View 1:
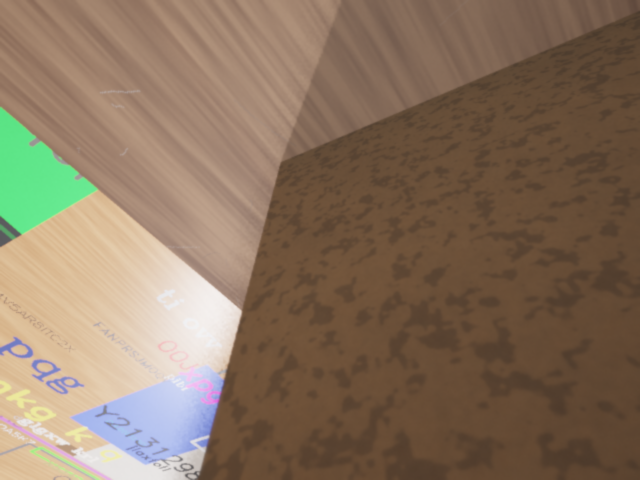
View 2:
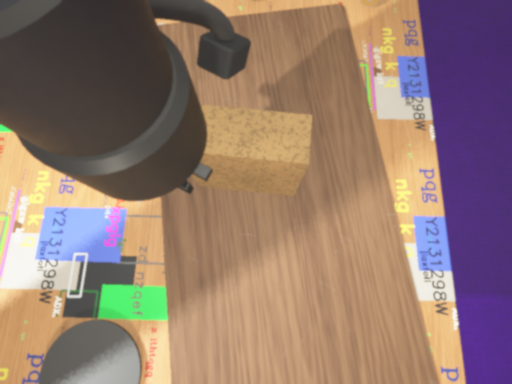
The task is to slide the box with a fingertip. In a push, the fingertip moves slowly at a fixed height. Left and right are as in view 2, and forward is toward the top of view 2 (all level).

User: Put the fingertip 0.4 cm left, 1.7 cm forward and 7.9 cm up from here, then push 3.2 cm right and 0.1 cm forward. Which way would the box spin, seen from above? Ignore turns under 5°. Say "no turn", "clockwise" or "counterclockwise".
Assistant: no turn
